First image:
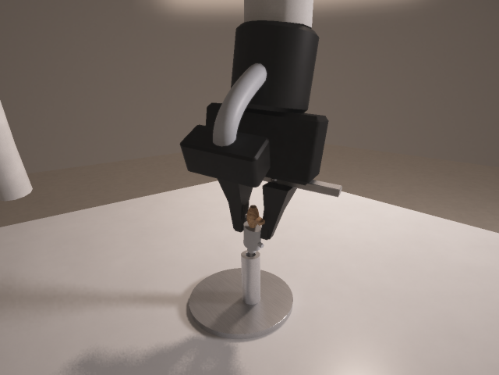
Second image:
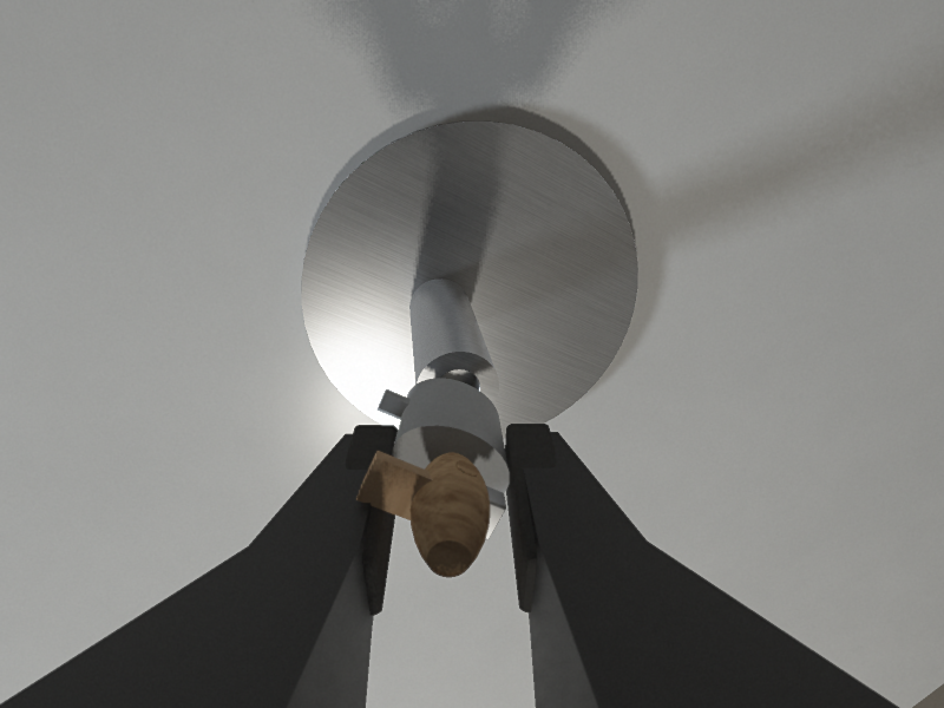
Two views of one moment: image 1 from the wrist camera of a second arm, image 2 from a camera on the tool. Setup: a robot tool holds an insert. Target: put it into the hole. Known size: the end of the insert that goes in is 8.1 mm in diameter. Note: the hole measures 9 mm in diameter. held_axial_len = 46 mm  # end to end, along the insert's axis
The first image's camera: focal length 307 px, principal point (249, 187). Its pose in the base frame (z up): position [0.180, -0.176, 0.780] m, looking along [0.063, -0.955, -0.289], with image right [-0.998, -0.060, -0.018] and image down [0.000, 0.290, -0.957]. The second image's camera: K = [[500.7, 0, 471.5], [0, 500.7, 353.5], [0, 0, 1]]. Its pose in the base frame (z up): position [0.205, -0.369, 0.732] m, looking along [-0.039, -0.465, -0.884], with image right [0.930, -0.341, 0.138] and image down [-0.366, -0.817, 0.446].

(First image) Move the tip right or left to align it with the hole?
left
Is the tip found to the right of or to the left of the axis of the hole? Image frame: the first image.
right
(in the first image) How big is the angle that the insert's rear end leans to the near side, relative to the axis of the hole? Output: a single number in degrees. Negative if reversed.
11
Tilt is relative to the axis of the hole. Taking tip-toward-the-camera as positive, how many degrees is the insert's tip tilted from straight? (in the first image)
-11 degrees
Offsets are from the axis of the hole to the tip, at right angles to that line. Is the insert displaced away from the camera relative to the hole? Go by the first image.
No
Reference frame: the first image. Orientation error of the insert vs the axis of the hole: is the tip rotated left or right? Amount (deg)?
left, 2°
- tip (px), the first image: (251, 250)
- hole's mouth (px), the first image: (250, 254)
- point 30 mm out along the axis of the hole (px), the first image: (249, 223)
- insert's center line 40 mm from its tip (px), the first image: (253, 212)
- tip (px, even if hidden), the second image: (453, 399)
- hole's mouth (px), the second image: (458, 389)
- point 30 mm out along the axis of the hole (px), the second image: (480, 487)
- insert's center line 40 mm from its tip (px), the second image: (450, 526)
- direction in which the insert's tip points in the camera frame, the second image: [-0.03, -0.31, 0.95]
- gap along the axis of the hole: 4.1 mm
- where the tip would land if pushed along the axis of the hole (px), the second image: (451, 389)
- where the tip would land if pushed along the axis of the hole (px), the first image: (251, 254)
